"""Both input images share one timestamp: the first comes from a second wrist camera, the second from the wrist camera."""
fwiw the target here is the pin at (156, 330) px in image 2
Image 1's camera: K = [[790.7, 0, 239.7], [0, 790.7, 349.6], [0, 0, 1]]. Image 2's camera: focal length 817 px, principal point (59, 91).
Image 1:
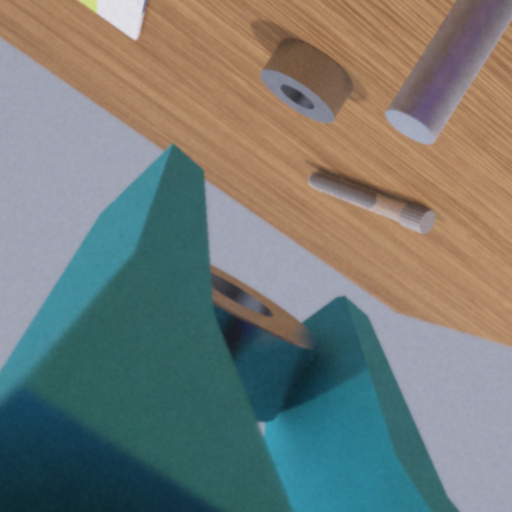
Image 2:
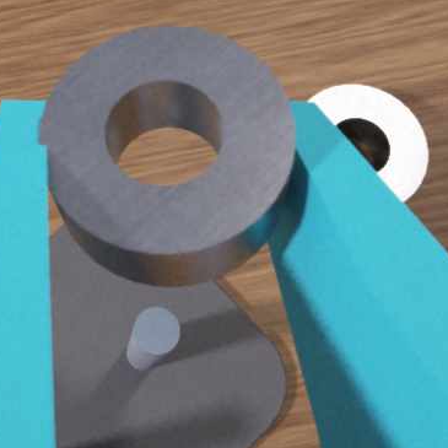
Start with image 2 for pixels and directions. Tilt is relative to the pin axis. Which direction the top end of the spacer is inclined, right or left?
It is inclined to the left.
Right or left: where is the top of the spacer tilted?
left
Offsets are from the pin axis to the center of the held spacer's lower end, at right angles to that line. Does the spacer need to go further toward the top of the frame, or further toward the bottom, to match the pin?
Further toward the bottom
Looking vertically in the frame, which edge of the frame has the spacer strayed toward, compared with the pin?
The top edge
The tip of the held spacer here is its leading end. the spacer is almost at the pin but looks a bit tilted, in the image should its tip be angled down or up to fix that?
its tip should be angled up.
